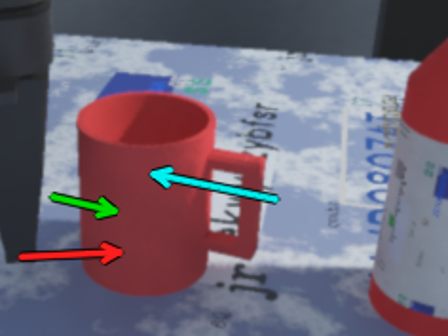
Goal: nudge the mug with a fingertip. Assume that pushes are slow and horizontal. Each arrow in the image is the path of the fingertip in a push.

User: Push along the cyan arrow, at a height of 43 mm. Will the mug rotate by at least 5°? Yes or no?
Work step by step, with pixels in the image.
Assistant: The push goes from [275, 199] to [154, 174].
In the image, it goes mostly left.
The center of mass is at [155, 203]. Projected to the push's height, it's at [155, 196].
The push's line passes above the center of mass.
Pushing left, above the center of mass, turns it counterclockwise.
Answer: Yes
